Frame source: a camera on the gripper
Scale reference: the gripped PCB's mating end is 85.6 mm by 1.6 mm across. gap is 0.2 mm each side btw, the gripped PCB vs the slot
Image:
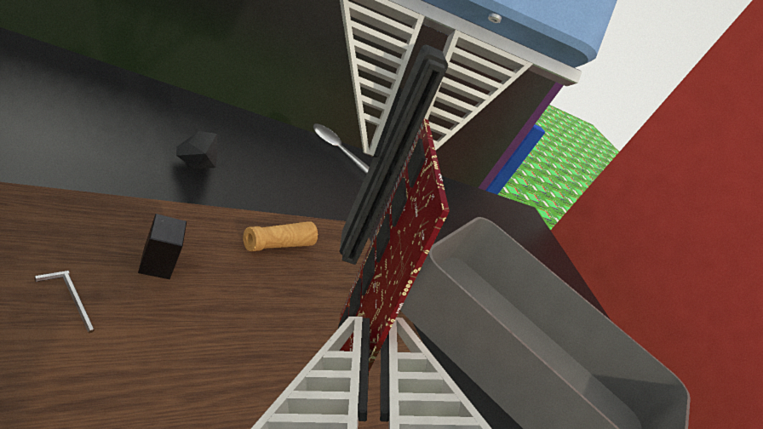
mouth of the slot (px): (388, 174)
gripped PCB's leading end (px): (379, 227)
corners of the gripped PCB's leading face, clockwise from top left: (421, 123), (425, 125), (345, 310), (342, 309)
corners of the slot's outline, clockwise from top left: (431, 75), (436, 77), (353, 257), (349, 255)
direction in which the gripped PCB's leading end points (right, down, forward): [0.00, -0.50, 0.86]
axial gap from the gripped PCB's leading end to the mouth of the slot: 25.8 mm
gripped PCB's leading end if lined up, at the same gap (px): (389, 206)
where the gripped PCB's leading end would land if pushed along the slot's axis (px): (379, 193)
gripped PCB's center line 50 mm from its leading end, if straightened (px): (378, 321)

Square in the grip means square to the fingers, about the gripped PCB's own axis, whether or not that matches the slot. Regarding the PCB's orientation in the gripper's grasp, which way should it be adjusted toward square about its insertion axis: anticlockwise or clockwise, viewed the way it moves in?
Anticlockwise

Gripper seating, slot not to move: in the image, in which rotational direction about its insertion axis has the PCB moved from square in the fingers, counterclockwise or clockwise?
Clockwise

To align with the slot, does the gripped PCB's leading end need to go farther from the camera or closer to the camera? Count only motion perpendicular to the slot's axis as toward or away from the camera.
closer

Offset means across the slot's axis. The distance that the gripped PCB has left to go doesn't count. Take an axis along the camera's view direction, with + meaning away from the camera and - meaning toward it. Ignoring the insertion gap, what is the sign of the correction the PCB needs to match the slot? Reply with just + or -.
-

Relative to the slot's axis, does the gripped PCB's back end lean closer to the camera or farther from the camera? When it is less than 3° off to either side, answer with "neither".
neither

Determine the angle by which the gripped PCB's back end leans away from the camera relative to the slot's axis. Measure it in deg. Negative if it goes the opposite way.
1

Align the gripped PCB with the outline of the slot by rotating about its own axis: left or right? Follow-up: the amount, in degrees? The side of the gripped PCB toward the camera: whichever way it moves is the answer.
right, 2°

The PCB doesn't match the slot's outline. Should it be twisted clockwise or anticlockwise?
clockwise
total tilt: 1°
